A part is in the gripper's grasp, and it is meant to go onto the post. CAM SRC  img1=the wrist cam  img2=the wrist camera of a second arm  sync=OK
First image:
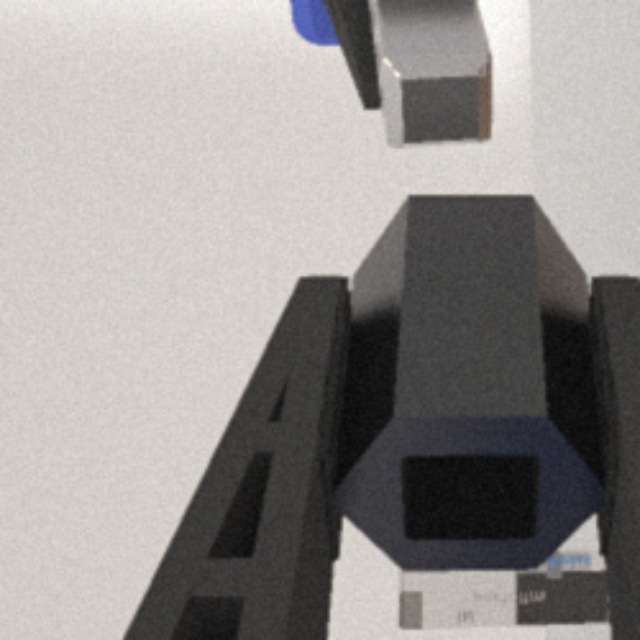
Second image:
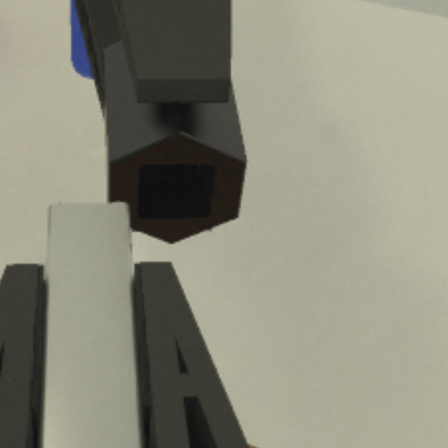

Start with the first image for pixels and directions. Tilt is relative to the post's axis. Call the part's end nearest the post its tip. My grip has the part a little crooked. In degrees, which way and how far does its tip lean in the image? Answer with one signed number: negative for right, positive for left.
-7°
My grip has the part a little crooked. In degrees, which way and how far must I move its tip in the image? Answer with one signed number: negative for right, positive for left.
7°
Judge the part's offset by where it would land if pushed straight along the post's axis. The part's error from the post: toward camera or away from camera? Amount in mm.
Away from camera, 15.3 mm.
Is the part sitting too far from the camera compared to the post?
Yes
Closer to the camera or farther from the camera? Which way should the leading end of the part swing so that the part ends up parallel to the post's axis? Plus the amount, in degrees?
1° closer
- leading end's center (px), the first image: [470, 273]
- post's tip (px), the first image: [440, 110]
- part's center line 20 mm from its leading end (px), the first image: [470, 399]
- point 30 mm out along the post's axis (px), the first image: [472, 281]
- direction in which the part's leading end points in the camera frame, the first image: [-0.05, -0.66, 0.75]
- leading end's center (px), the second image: [175, 192]
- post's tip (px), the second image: [88, 226]
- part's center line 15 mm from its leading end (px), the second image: [169, 136]
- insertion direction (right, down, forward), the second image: [0.05, 0.62, -0.78]
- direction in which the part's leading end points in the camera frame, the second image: [0.05, 0.71, -0.70]
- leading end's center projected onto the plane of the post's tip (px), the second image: [181, 235]
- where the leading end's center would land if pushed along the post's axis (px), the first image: [459, 211]
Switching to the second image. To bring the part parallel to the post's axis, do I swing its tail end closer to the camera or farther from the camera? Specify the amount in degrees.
7° farther
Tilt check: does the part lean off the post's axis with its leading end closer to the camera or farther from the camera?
farther
